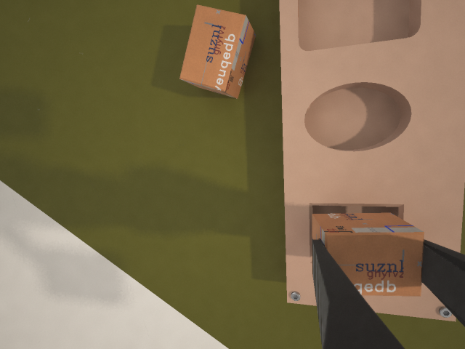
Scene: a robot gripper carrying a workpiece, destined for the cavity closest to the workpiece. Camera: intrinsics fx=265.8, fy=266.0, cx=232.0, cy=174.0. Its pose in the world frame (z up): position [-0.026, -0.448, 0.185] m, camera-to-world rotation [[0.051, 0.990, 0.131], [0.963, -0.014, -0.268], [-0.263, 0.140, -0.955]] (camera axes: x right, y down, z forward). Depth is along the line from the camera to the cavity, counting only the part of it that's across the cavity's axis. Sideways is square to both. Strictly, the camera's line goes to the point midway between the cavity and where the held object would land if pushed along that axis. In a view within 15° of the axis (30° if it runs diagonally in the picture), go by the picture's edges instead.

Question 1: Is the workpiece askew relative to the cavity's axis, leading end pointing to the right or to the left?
left
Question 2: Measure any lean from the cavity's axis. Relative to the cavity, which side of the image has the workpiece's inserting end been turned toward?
Left
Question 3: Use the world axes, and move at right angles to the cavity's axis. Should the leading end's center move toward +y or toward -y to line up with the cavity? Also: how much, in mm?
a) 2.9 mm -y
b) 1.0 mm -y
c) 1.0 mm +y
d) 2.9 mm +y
d
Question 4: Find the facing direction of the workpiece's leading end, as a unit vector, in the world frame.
[0.00, -0.16, -0.99]
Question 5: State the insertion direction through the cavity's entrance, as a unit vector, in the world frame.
[0.00, 0.00, -1.00]
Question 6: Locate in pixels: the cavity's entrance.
[354, 235]
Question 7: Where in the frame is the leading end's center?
[349, 238]
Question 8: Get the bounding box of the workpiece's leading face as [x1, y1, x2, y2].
[313, 213, 388, 262]
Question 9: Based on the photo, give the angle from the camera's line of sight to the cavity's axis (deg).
21.8 degrees
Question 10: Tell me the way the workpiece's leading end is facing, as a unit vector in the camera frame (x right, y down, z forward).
[0.11, -0.13, 0.99]
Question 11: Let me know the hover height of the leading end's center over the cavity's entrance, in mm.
4.3 mm
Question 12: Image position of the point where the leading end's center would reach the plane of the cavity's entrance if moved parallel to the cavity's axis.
[348, 235]
